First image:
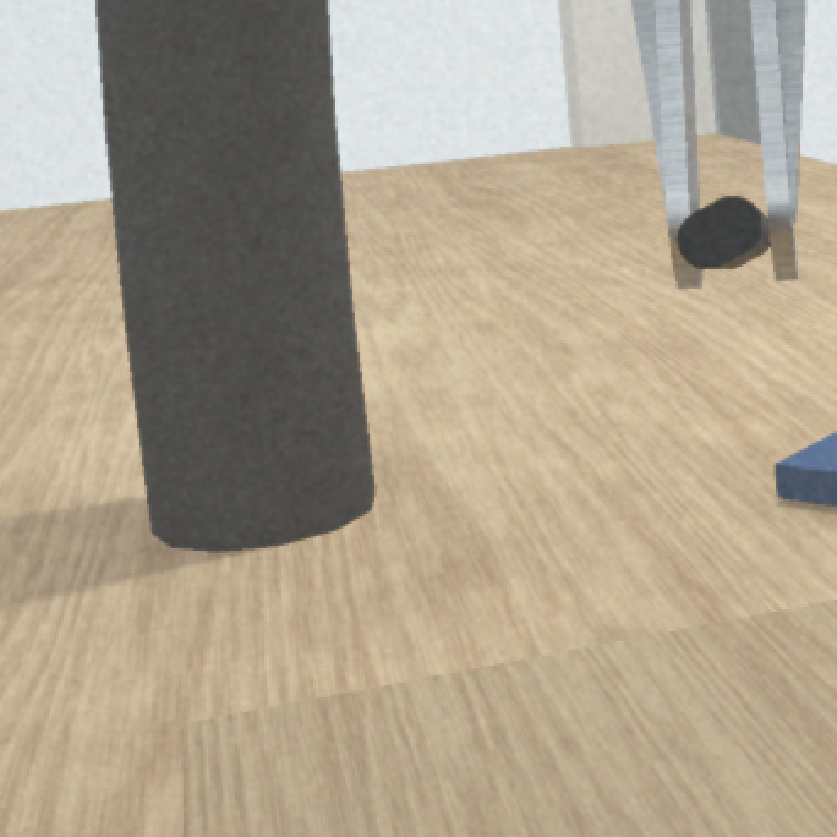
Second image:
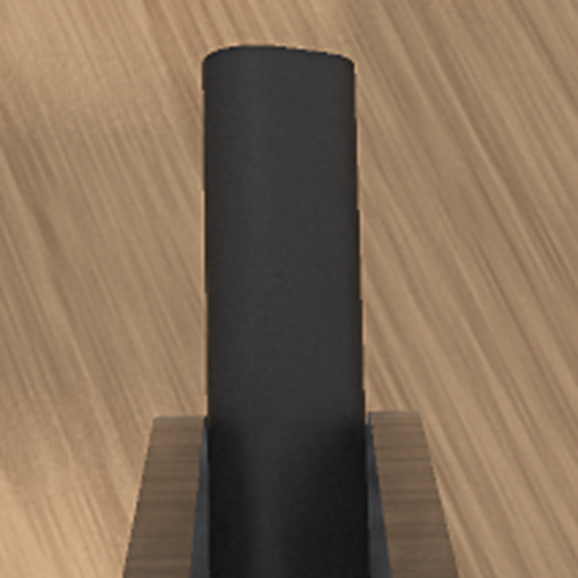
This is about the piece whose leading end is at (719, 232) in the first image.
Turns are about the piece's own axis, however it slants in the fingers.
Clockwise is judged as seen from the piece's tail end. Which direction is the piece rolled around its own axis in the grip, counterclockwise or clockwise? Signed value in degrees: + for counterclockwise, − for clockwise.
-23.9
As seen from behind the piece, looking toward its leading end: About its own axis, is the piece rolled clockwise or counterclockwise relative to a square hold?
Clockwise
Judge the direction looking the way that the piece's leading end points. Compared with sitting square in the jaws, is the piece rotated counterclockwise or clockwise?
Clockwise
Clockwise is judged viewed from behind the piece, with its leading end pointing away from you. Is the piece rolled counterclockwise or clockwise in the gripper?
Clockwise
